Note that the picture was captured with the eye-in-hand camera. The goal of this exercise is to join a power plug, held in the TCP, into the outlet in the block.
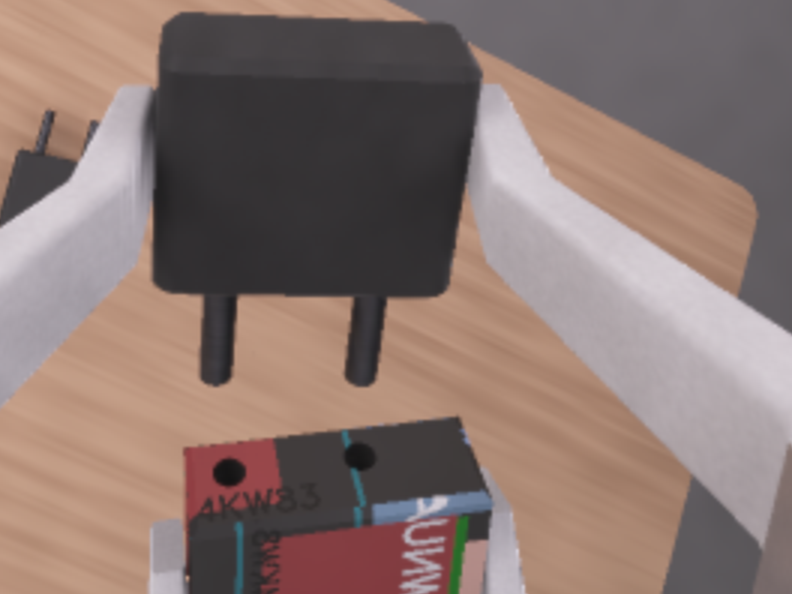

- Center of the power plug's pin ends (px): [288, 377]
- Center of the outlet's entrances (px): [295, 464]
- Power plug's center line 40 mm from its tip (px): [313, 110]
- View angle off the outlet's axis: 41 degrees
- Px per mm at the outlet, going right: 7.0
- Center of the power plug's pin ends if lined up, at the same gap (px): [299, 349]
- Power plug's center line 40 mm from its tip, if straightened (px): [296, 111]
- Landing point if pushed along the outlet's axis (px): [284, 494]
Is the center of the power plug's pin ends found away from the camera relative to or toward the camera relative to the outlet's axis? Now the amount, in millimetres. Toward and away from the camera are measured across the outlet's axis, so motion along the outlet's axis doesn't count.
Toward, 5 mm
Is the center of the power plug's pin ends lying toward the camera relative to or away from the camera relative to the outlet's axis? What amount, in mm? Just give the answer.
Toward, 5 mm
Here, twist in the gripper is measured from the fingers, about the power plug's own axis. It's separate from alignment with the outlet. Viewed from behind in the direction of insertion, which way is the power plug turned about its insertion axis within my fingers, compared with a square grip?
Anticlockwise
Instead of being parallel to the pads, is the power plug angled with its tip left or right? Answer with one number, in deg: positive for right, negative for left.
-5
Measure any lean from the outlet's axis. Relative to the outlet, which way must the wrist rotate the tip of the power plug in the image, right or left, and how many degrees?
Right, 3 degrees
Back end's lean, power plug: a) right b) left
a
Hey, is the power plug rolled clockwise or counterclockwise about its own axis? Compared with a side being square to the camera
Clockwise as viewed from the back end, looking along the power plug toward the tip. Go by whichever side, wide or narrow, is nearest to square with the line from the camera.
Counterclockwise
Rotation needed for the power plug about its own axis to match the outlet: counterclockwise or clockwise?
Counterclockwise
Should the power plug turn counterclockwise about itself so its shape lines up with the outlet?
Yes
